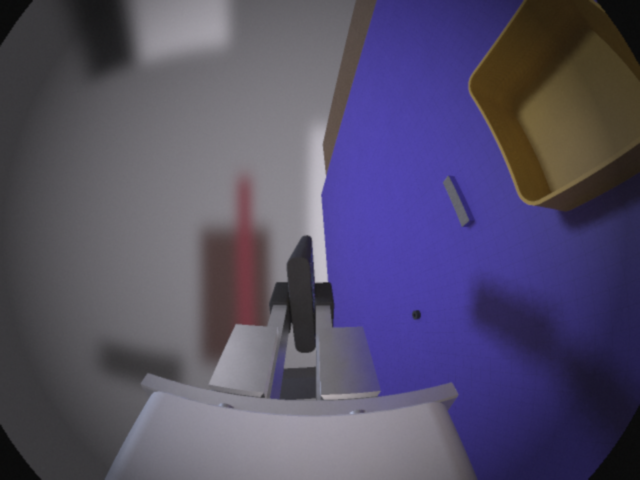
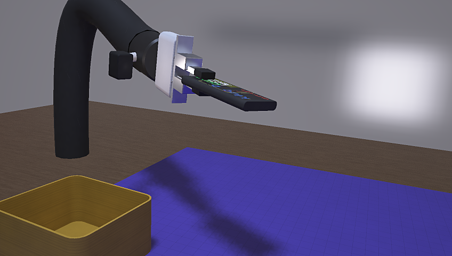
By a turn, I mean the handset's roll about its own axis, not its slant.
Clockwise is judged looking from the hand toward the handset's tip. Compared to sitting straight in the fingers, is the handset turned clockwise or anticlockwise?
Anticlockwise
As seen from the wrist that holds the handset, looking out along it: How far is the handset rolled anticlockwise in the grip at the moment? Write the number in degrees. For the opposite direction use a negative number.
4
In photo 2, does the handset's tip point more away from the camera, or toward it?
Toward
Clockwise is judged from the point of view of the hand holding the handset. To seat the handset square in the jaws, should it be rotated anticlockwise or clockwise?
Clockwise
